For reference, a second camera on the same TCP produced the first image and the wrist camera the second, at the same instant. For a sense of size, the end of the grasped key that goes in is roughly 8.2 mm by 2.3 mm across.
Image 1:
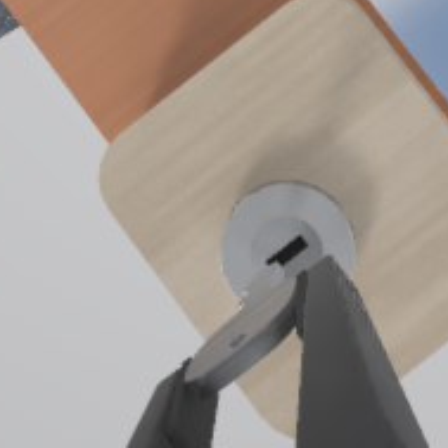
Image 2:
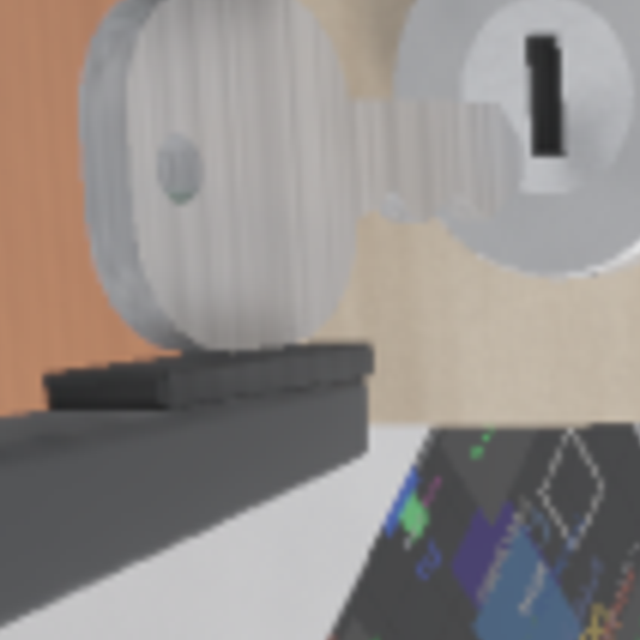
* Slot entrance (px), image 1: [287, 253]
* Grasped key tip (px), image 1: [265, 275]
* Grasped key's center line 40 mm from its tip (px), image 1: [241, 355]
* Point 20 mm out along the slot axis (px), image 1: [279, 285]
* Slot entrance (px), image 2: [545, 95]
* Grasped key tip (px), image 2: [510, 161]
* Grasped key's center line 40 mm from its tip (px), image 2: [135, 170]
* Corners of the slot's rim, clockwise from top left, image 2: [525, 34], [559, 32], [566, 155], [532, 157]
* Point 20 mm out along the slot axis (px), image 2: [386, 91]
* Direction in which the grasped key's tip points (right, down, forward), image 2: [0.40, -0.12, 0.91]
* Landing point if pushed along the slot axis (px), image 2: [547, 160]
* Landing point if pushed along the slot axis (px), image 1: [267, 267]
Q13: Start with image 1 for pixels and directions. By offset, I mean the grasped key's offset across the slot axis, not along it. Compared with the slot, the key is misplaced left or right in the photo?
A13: Left
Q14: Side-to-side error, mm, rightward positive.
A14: -3.0 mm
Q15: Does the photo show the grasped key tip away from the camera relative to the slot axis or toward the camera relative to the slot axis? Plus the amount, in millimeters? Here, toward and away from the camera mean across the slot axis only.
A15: Away, 3.6 mm
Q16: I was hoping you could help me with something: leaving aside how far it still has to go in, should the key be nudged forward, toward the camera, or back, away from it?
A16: forward
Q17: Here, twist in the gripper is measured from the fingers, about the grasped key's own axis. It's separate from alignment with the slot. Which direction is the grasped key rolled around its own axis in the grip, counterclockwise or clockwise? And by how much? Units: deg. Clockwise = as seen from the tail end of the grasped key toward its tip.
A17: 0°
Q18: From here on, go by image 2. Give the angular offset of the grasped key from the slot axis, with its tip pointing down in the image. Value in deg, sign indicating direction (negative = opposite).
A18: 0
